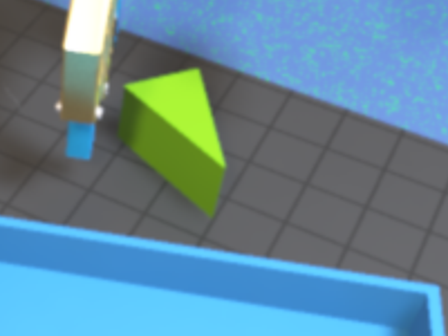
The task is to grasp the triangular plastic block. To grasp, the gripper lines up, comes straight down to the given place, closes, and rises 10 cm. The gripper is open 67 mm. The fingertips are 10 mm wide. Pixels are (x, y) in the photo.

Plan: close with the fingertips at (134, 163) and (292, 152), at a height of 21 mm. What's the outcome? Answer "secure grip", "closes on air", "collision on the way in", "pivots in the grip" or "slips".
secure grip
